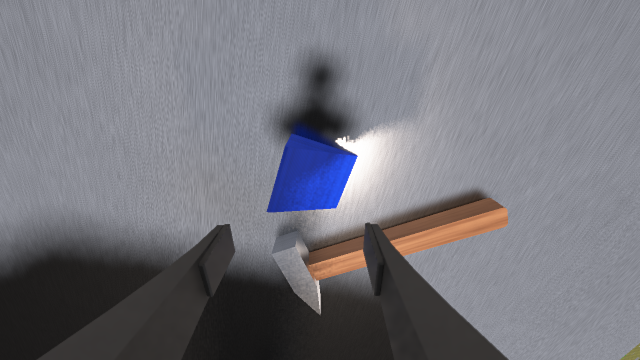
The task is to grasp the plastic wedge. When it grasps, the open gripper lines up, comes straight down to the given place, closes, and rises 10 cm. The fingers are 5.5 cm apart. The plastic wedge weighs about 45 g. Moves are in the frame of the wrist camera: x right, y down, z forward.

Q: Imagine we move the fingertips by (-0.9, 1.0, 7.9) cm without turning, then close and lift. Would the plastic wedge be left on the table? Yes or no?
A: Yes

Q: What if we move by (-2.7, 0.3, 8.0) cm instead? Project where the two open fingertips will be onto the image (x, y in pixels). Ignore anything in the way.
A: (238, 215) and (309, 214)

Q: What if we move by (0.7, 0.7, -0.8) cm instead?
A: (242, 260) and (385, 259)

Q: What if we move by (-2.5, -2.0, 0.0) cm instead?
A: (174, 189) and (304, 188)

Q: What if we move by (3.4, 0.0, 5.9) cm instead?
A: (315, 215) and (396, 215)
